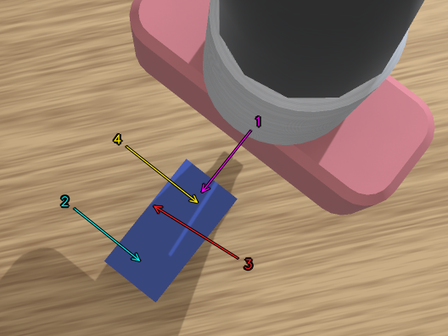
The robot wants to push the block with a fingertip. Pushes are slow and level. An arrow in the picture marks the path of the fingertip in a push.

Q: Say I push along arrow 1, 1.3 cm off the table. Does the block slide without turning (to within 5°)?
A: Yes

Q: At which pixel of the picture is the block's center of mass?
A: (171, 231)

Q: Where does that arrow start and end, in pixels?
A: From (250, 130) to (202, 191)
